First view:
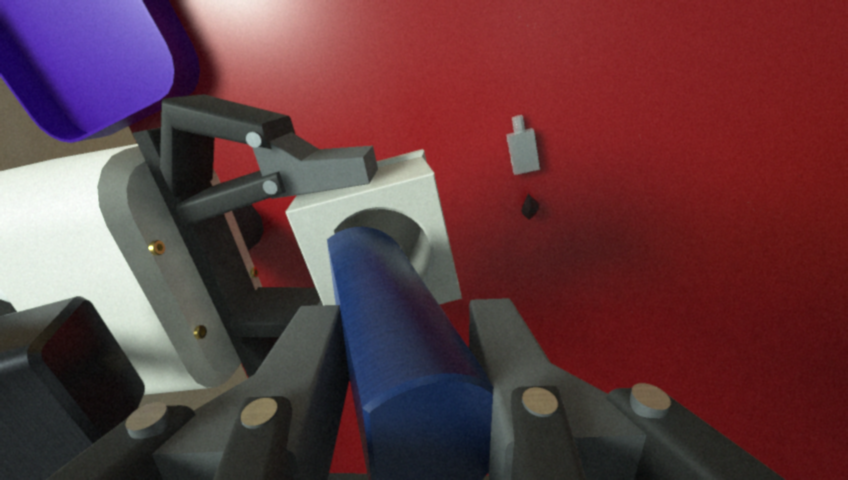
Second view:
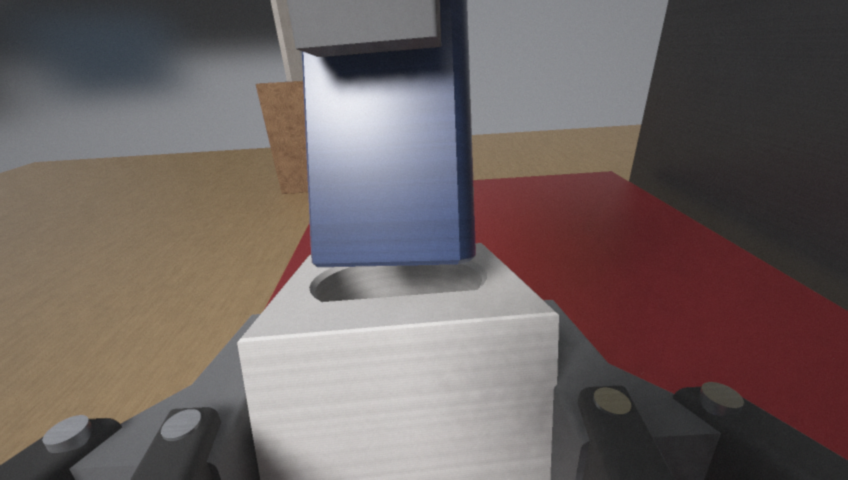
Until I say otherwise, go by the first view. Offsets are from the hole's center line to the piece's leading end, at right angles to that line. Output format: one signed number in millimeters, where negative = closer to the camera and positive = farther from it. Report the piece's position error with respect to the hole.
1

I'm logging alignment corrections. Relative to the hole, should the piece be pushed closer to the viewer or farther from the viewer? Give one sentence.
It should be pushed closer to the viewer.

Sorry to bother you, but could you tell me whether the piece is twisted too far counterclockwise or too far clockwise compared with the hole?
Clockwise

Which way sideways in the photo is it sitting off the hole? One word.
left

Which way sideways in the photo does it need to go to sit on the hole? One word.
right

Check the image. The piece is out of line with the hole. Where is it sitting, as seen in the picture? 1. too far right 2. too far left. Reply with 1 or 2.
2

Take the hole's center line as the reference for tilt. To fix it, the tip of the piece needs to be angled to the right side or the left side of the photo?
It needs to be angled to the right side.

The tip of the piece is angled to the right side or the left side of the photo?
It is angled to the left side.

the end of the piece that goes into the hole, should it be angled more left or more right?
right
